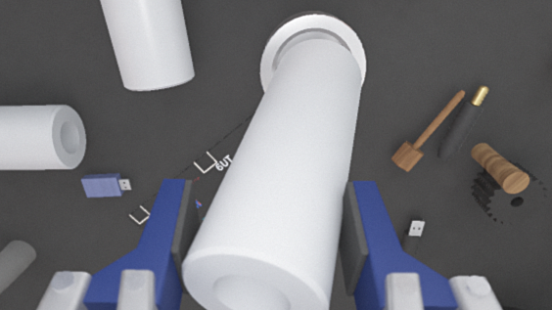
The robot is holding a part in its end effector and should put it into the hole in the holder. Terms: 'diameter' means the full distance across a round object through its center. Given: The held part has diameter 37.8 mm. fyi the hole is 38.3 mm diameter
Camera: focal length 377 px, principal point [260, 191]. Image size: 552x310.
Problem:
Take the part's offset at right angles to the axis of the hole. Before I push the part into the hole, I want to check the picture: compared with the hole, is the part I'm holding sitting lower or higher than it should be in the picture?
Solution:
higher
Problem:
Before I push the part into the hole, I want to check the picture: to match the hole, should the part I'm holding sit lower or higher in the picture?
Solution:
lower
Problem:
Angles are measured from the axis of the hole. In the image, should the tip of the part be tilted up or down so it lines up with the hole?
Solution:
down
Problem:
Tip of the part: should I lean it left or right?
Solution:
Left.
